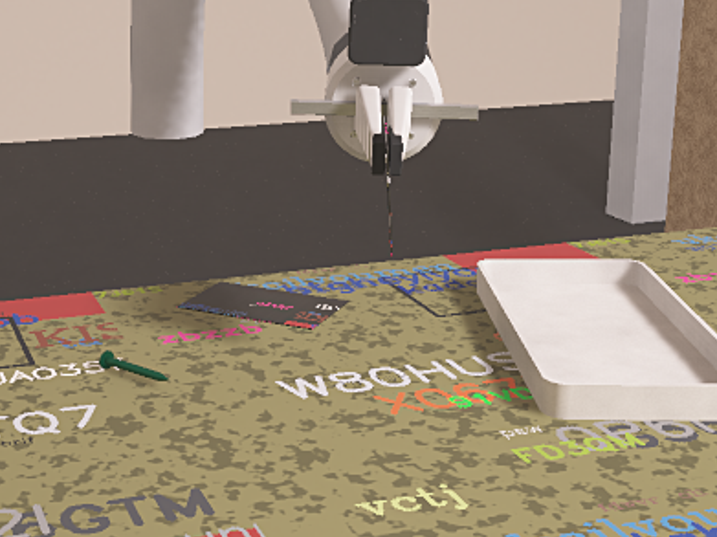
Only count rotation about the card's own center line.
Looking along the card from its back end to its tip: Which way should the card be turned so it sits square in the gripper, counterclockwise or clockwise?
Counterclockwise
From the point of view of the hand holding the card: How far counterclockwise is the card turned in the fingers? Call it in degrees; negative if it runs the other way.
-5
